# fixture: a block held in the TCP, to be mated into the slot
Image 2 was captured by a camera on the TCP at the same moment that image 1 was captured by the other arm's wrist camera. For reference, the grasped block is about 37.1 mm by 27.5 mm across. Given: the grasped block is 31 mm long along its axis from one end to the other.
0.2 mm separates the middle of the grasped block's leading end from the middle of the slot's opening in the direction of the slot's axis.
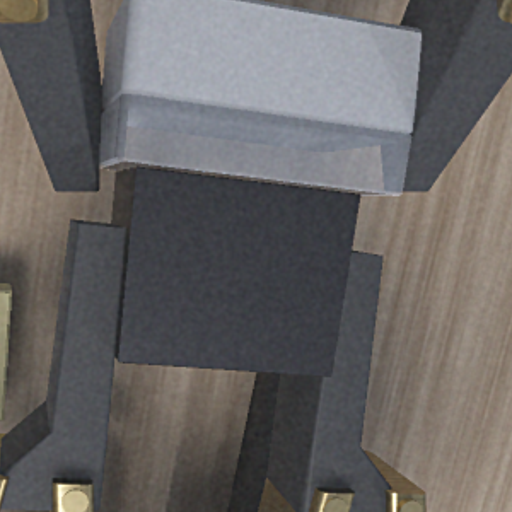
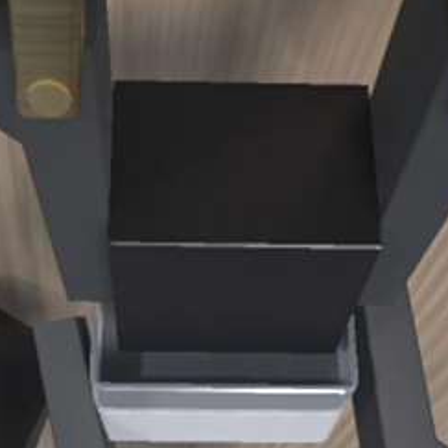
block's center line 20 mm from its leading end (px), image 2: (236,209)
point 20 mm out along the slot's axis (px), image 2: (234,225)
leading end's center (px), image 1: (229,181)
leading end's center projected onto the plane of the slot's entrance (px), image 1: (230,180)
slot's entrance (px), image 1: (236,180)

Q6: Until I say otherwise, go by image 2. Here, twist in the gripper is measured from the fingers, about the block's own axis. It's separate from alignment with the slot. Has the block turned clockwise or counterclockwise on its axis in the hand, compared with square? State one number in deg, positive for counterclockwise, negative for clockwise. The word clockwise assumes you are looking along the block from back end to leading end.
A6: 0
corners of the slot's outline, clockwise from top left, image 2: (101,212), (340,216), (351,385), (96,382)
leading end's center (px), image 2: (225,282)
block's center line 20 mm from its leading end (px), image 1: (216,295)

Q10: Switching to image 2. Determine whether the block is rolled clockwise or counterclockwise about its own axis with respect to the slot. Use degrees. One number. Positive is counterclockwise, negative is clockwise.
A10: 0

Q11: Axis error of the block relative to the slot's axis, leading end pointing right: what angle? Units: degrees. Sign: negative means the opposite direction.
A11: 0

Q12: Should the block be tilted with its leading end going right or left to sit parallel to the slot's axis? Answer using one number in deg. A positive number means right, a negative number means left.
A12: 0
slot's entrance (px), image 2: (223,296)

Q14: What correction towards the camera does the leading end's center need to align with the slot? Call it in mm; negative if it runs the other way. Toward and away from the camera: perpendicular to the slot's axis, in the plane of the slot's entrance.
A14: 3

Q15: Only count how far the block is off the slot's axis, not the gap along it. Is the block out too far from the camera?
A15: Yes
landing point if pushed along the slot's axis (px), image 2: (225,283)

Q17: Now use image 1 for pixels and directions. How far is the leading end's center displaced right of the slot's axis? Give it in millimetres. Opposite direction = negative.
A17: -1

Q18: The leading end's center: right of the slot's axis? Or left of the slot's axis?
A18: left
